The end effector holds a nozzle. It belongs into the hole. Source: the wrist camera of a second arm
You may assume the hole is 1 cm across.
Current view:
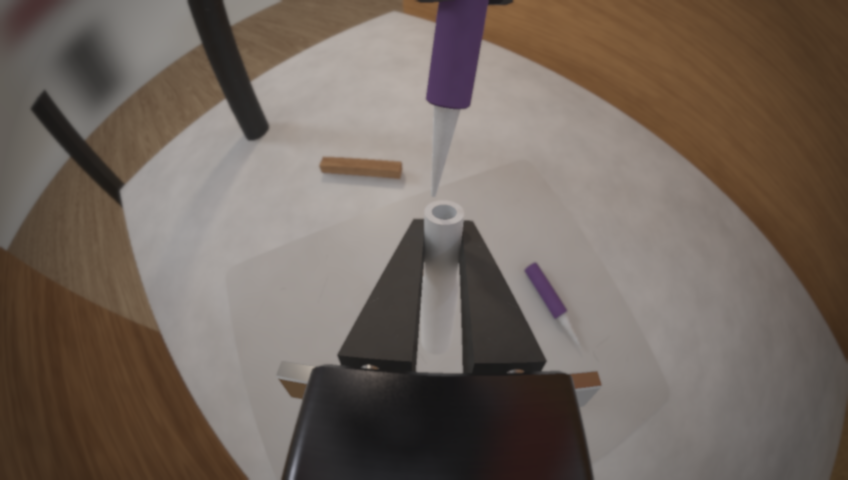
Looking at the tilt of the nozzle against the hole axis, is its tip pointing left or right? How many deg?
left, 6.5°
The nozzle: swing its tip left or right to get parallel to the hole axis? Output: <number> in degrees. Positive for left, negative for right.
-6.5
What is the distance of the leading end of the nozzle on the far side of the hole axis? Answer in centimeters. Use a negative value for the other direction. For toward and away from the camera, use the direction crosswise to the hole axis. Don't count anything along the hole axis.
0.17
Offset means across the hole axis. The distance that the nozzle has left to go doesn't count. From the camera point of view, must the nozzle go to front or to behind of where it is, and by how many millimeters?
To front, 1.7 mm
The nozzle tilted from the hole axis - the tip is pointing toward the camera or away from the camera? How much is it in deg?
toward, 6.9°
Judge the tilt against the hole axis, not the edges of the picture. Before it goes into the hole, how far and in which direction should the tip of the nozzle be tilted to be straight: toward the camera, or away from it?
6.9° away from the camera
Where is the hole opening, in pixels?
[444, 211]
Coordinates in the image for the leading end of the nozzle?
[433, 195]
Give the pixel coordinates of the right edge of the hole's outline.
[457, 212]
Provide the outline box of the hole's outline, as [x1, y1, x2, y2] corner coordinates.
[431, 204, 456, 219]
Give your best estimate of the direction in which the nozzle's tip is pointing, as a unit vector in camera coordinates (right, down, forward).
[-0.12, 0.80, 0.59]
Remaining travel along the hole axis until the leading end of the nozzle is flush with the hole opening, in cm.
0.62 cm
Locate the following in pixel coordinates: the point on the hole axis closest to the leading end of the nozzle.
[444, 198]
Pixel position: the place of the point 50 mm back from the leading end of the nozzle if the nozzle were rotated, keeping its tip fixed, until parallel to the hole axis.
[436, 64]
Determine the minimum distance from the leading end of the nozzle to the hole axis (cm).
0.47 cm
